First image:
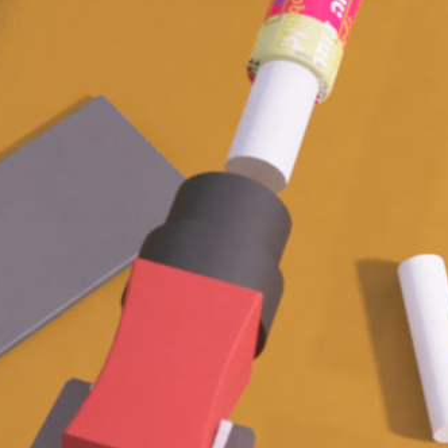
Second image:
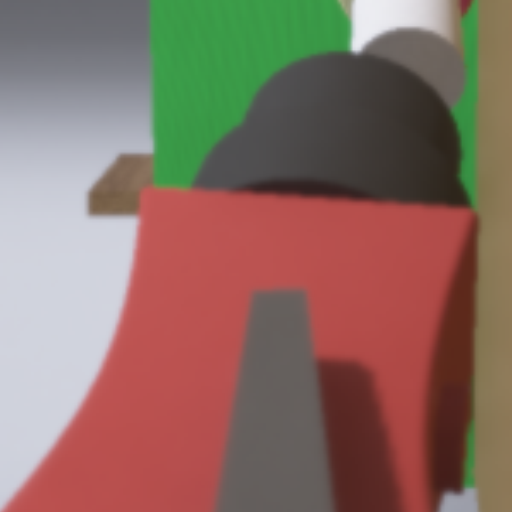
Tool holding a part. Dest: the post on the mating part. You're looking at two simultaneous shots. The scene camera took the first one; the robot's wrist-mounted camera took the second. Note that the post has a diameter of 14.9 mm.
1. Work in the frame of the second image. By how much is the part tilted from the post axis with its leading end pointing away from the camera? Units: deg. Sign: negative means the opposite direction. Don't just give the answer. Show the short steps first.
If it were straight, the part would be seen about 32° from end-on
It's seen about 33° from end-on
Its back end leans 33 - 32 = 1° farther from the camera, so its leading end points closer to the camera
Answer: -1
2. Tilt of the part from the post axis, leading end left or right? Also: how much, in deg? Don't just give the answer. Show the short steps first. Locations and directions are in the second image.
Leading end at [351, 147]
30 mm back along its center line: [312, 301]
If it were straight, that would be at [344, 302]
The difference has a component of 32.5 px left
At about 9.66 px/mm, that's 32.5 / 9.66 = 3.4 mm
Its back end leans asin(3.4 / 30) = 7° that way, so its leading end points right
Answer: Right, 7 deg
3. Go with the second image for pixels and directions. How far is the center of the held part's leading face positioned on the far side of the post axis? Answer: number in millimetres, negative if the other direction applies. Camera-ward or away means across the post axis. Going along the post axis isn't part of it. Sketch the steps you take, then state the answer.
The second image: leading end at [351, 147], post at [408, 77]
The first image: leading end at [233, 211], post at [255, 175]
Let g be the gap along the axis, d the offset away from the second image's camera, and s the offset to the right in the second image
s ≈ -7.0 mm
In the second image it looks 8.2 mm out along the axis: 0.49 g + 0.87 d + 0.03 s = 8.2
In the first image it looks 9.1 mm out along the axis: 0.84 g + 0.06 d + 0.54 s = 9.1
Solving: g = 15.3 mm, d = 1.1 mm
Answer: 1.1
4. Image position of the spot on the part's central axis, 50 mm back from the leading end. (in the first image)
[167, 391]
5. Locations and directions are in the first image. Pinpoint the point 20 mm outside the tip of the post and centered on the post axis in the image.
[231, 246]
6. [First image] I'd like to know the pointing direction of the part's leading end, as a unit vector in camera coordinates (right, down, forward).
[0.31, -0.77, 0.56]
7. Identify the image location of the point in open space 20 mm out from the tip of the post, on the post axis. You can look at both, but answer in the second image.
[410, 161]
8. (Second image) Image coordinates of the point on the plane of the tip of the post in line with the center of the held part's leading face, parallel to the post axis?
[353, 84]
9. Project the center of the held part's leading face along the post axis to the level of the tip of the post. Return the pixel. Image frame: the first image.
[252, 157]
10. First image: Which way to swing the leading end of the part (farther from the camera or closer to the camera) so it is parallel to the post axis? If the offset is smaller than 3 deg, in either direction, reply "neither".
Closer
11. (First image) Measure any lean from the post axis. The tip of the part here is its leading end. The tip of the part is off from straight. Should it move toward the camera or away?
toward
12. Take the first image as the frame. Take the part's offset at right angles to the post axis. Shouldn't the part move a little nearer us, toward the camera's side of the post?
No
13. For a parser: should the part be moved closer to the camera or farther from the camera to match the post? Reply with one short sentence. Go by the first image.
It should be moved farther from the camera.
